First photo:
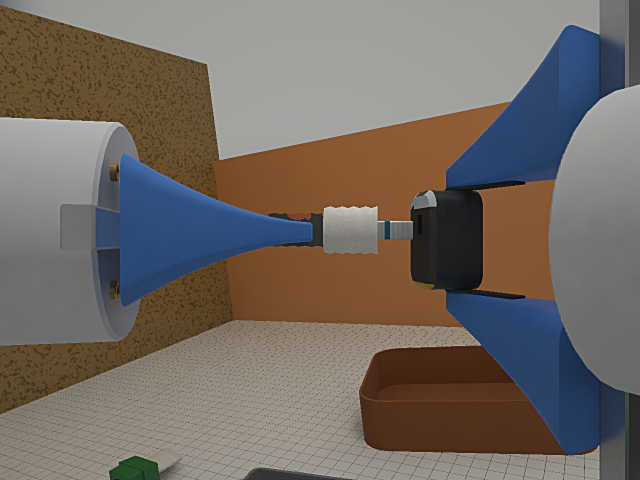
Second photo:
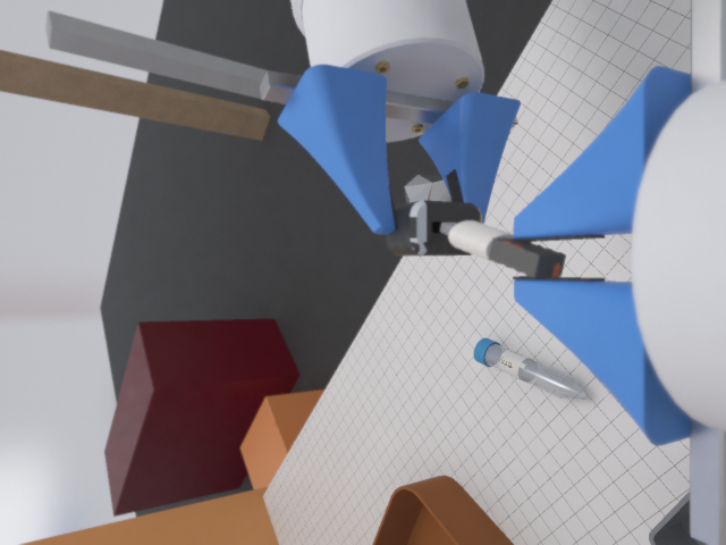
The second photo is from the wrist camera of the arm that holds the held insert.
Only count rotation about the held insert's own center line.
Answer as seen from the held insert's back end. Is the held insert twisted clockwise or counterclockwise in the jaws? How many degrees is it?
0 deg
